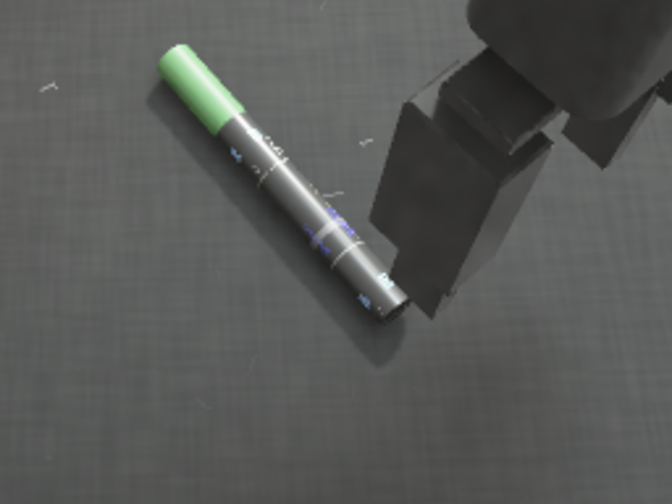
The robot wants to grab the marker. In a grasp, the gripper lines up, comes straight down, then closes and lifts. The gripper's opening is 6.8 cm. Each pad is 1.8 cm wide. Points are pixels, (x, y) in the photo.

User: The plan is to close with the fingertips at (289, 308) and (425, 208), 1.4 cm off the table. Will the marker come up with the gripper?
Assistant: No.
